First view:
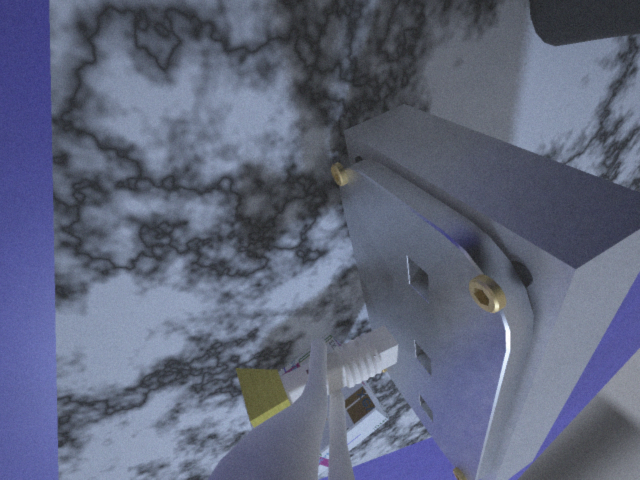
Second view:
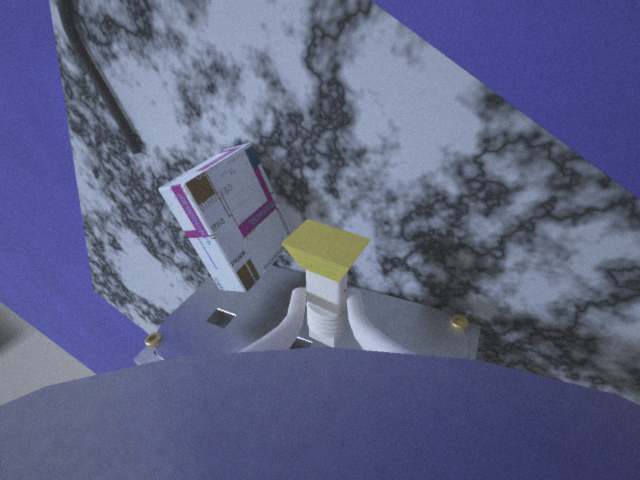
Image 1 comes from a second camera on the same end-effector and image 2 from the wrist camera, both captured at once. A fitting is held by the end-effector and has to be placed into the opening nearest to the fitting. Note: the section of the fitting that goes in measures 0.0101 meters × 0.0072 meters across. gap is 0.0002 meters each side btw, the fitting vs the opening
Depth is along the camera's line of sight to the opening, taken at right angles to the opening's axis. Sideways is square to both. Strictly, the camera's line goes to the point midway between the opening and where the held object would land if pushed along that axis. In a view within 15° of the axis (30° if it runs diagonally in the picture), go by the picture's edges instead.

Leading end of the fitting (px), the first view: [391, 343]
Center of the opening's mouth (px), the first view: [422, 358]
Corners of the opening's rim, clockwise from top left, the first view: [414, 340], [430, 359], [431, 376], [416, 357]
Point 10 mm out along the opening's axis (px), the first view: [396, 374]
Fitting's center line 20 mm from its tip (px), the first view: [330, 373]
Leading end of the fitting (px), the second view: [326, 335]
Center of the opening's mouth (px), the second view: [295, 345]
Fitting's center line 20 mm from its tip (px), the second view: [326, 296]
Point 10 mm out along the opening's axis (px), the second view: [291, 328]
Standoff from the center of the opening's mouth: 9 mm
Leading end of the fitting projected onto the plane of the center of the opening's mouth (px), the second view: [328, 350]
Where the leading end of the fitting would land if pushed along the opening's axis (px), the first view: [415, 329]

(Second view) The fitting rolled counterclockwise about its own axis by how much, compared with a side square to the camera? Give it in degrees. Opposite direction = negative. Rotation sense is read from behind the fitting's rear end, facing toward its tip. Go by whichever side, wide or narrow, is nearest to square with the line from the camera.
-29.2

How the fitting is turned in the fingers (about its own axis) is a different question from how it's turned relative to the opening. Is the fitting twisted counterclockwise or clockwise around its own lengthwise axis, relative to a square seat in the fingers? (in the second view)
Clockwise

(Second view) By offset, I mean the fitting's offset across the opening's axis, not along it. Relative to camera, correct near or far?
Far

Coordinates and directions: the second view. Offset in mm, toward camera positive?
5 mm

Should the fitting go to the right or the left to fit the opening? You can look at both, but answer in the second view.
It should go to the left.

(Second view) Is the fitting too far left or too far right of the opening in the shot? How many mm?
Right, 12 mm

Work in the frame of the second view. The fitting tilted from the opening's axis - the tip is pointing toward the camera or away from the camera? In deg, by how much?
2.2° away

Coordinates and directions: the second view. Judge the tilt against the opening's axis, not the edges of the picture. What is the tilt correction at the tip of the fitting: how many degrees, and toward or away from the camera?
2.2° toward the camera

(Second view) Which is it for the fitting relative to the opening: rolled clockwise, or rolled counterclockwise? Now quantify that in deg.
3.2° clockwise
